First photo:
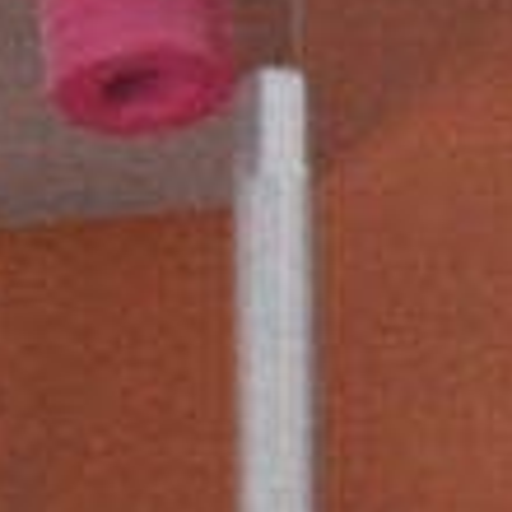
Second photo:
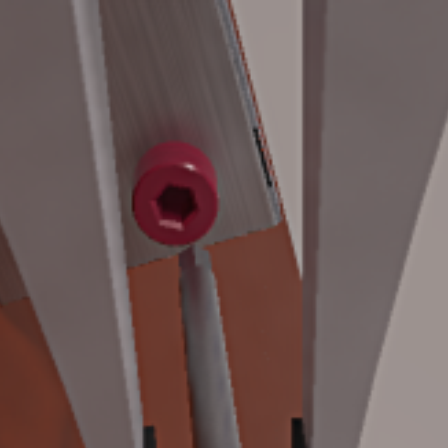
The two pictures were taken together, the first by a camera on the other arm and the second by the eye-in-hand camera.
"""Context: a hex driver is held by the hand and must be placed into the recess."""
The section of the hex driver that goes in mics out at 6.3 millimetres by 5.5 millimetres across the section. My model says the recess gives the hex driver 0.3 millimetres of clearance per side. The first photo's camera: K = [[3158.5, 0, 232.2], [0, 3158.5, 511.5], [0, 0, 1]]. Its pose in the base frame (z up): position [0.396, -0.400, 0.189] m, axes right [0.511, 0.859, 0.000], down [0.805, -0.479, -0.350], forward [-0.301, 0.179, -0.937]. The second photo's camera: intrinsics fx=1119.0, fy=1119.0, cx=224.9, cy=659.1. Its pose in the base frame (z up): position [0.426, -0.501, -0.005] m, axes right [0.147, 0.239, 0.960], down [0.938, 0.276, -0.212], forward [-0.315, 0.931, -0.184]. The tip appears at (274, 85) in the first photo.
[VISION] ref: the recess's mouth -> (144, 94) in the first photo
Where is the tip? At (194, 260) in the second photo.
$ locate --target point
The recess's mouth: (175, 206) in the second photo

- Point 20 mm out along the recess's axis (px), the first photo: (169, 326)
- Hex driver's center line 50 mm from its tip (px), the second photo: (210, 392)
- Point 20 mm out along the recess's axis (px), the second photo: (175, 264)
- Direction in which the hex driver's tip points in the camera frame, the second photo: [-0.07, -0.65, 0.76]
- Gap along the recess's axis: 0.5 mm
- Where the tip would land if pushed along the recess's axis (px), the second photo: (194, 259)
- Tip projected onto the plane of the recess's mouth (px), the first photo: (273, 80)
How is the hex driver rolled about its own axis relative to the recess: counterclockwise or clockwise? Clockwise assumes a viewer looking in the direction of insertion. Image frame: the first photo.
Clockwise
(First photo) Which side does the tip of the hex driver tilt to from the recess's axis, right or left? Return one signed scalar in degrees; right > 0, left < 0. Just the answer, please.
6
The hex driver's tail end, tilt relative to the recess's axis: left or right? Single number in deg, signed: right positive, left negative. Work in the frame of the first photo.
-6
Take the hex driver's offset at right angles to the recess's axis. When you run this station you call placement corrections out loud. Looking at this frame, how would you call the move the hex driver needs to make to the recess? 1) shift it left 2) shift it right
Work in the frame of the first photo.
1
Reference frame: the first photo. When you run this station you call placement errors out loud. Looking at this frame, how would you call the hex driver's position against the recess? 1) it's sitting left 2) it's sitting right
2
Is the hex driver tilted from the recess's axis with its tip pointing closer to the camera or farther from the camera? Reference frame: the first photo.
Farther
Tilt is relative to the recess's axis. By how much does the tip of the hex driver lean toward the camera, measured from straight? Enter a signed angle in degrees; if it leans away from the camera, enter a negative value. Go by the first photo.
-4°
